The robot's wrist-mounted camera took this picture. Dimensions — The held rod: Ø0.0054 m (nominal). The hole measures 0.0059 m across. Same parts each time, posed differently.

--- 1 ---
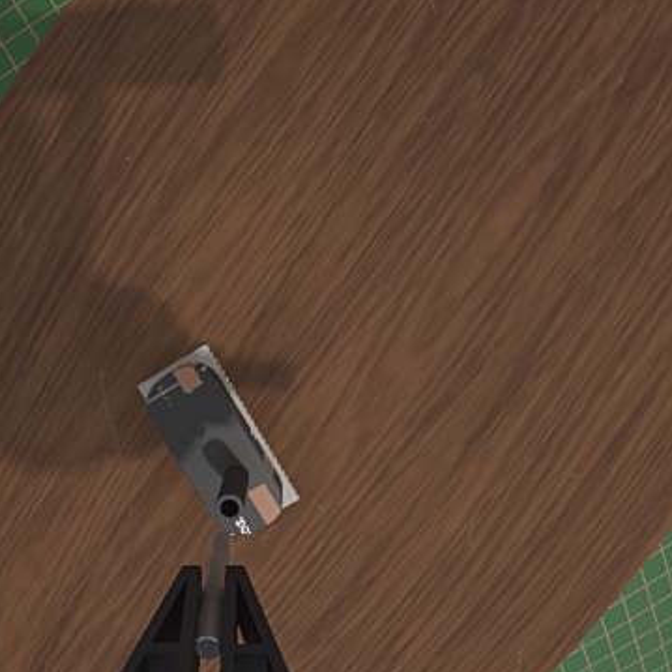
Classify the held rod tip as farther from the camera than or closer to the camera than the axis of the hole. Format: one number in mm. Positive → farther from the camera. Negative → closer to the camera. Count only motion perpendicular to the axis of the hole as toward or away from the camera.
-0.1

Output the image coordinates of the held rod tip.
[222, 540]

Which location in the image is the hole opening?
[229, 508]

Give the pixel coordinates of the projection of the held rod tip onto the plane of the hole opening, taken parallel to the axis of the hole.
[229, 508]

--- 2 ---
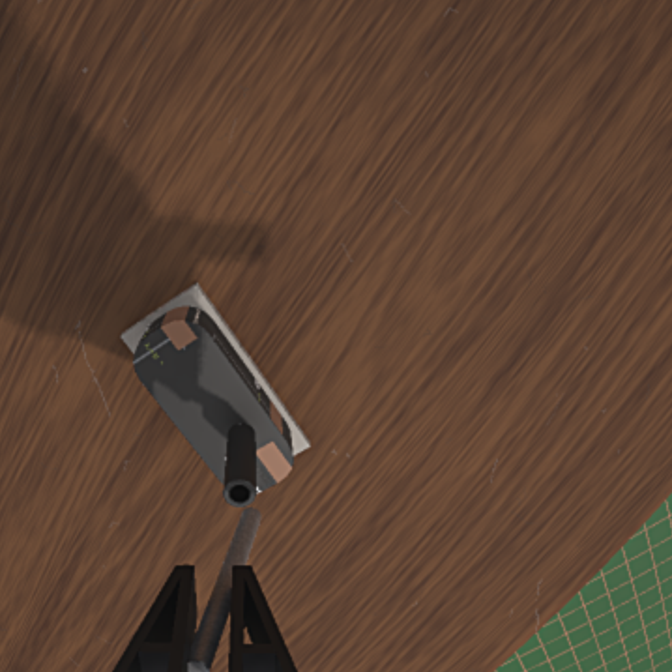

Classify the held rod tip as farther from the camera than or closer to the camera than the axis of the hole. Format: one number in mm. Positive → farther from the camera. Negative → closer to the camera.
0.9

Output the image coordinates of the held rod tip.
[251, 515]

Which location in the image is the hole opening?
[239, 494]

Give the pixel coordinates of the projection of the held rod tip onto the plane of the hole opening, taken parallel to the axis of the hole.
[251, 497]

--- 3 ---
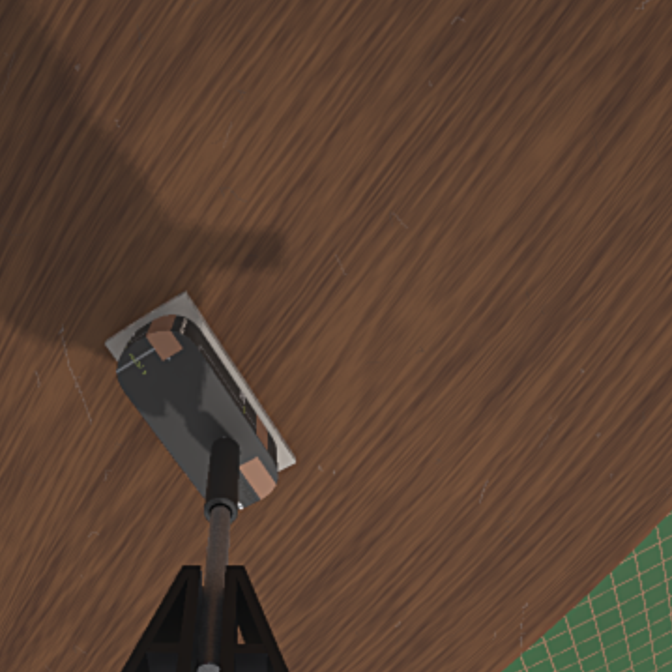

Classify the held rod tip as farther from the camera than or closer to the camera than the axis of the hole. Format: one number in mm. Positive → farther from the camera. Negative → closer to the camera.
0.0

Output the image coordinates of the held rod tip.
[220, 513]

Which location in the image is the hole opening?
[220, 512]

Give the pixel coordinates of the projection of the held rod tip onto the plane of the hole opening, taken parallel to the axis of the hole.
[220, 512]
